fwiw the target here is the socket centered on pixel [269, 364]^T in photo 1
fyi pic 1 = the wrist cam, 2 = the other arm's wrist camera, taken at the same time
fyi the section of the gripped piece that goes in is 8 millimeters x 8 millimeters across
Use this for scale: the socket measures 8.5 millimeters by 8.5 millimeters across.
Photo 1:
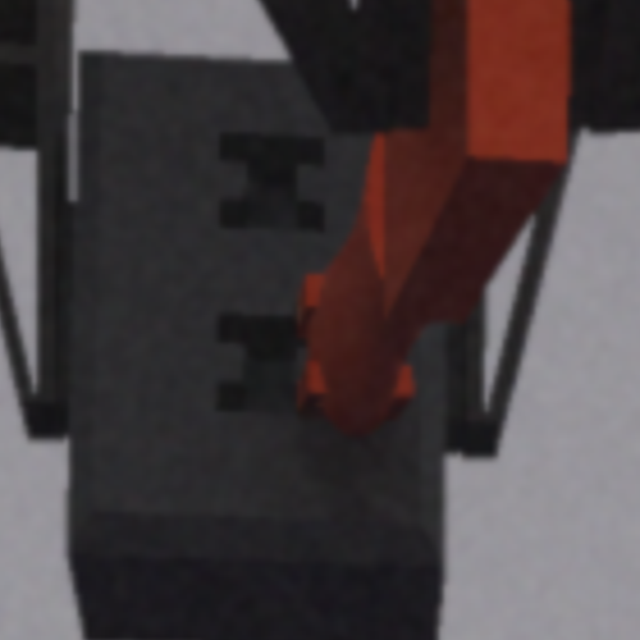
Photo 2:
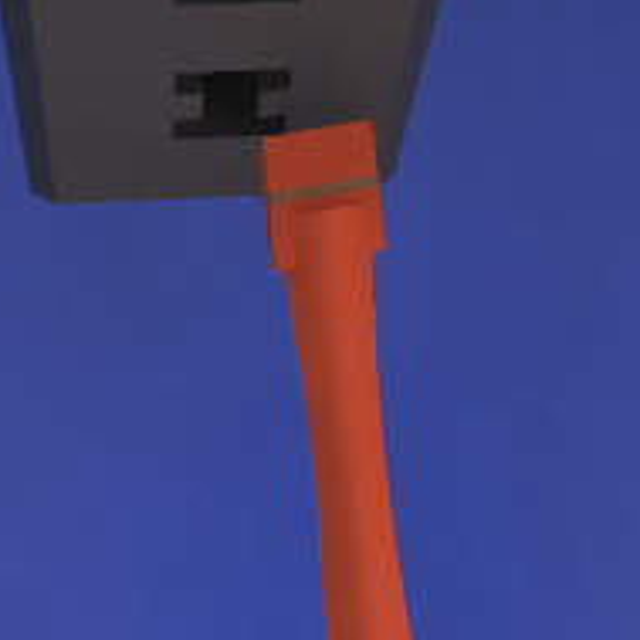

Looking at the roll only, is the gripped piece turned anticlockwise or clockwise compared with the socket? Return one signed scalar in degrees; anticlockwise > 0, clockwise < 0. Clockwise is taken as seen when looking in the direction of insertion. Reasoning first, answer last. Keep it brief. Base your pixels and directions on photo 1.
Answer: Across its tip, its midline runs from (295, 362) to (395, 367)
Matched to the socket, that would run from (295, 360) to (395, 369)
So it's rolled about 3° anticlockwise
So: +3
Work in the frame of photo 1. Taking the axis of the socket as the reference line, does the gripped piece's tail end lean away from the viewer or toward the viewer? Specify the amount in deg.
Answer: toward, 22°
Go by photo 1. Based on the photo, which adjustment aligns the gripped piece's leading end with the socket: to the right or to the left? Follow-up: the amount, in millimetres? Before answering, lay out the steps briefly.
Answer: Tip at (345, 364), socket at (269, 364)
Gap along the axis ≈ 1.9 mm
Pushed straight in, it lands at (345, 380)
Its miss has a component of 75.9 px to the right
Scale that way ≈ 12.52 px/mm
Offset = 75.9 / 12.52 = 6.1 mm
So: left, 6.1 mm
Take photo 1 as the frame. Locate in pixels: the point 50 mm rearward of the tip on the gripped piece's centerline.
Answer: (455, 137)
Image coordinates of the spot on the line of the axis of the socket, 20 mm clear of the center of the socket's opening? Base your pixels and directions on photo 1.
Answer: (263, 178)
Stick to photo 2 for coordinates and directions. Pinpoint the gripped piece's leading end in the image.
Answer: (312, 135)
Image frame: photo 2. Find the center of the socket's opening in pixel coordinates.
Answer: (230, 105)
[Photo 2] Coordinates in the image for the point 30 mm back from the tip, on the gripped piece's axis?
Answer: (357, 548)
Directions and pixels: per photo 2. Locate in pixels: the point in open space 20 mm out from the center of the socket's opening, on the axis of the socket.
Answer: (243, 376)
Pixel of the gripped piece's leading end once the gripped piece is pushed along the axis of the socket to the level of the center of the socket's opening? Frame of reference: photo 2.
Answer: (311, 110)
